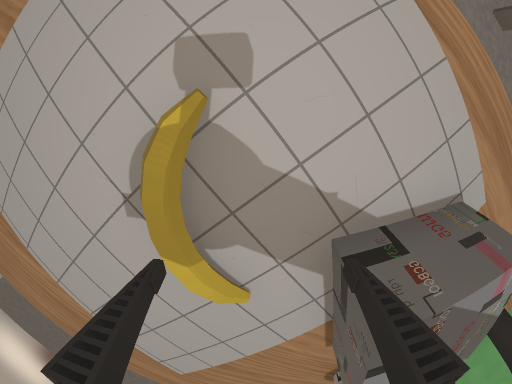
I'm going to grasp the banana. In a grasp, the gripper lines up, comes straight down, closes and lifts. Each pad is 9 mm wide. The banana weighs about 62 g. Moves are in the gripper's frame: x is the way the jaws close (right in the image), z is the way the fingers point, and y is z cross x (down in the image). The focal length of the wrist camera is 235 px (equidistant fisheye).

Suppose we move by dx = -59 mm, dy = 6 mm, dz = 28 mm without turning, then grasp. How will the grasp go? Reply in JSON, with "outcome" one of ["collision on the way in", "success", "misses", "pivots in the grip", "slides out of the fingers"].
{"outcome": "slides out of the fingers"}
